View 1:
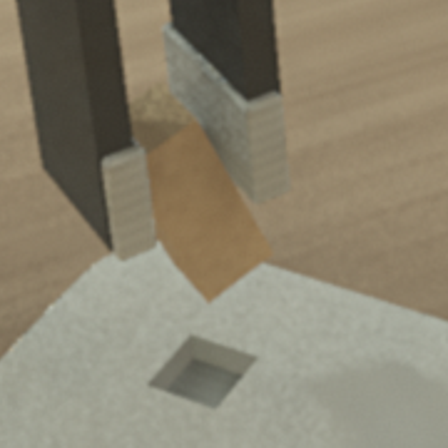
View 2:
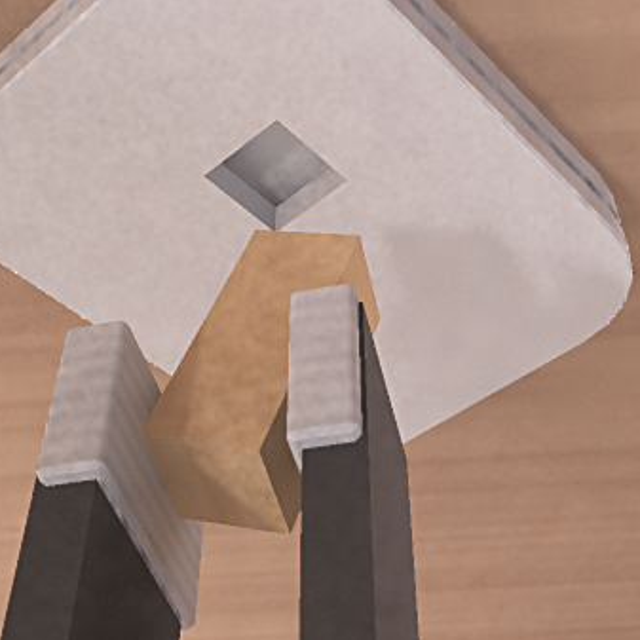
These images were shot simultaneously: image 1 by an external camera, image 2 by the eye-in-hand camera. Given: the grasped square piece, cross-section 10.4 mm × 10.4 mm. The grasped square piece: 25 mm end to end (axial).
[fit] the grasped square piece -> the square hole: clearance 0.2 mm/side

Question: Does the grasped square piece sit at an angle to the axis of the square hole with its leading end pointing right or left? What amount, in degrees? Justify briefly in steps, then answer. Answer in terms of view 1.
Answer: Leading end at (222, 258)
20 mm back along its center line: (160, 154)
If it were straight, that would be at (209, 133)
The difference has a component of 50.7 px left
At about 8.08 px/mm, that's 50.7 / 8.08 = 6.3 mm
Its tail end leans asin(6.3 / 20) = 18° that way, so its leading end points right
Answer: right, 18 degrees

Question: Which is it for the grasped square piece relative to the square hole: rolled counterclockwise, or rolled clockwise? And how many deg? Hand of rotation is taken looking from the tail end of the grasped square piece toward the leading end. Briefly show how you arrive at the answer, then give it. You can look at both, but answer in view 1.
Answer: Across its leading end, its midline runs from (190, 283) to (255, 233)
Matched to the square hole, that would run from (203, 290) to (241, 227)
So it's rolled about 30° clockwise
Answer: clockwise, 30 degrees

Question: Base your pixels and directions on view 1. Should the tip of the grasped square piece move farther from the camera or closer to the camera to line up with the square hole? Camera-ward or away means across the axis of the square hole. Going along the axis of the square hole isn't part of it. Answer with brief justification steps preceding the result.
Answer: View 1: leading end at (222, 258), square hole at (203, 371)
View 2: leading end at (318, 274), square hole at (275, 178)
Let g be the gap along the axis, d the offset away from view 1's camera, and s the offset to the right in view 1
s ≈ 4.2 mm
In view 1 it looks 13.7 mm out along the axis: 0.74 g + 0.67 d - 0.01 s = 13.7
In view 2 it looks 8.9 mm out along the axis: 0.62 g - 0.78 d + 0.1 s = 8.9
Solving: g = 16.5 mm, d = 2.3 mm
Answer: closer

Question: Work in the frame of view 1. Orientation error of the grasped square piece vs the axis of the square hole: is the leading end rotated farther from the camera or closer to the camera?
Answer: farther
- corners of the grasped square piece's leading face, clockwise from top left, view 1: (172, 263), (236, 214), (274, 253), (208, 304)
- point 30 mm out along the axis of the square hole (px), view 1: (181, 190)
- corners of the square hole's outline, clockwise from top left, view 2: (203, 176), (276, 119), (347, 180), (274, 232)
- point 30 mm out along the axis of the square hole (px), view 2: (266, 393)
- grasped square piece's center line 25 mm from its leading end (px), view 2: (217, 481)
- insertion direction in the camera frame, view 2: [-0.02, -0.68, 0.74]
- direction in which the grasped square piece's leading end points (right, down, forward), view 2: [0.30, -0.66, 0.69]
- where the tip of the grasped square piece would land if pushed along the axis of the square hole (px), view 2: (319, 167)
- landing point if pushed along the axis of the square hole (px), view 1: (233, 354)

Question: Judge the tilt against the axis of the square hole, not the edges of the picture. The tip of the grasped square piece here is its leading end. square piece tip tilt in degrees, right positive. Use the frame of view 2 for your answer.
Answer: 19

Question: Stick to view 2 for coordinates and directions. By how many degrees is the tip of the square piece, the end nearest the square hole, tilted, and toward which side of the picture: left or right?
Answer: 19° to the right
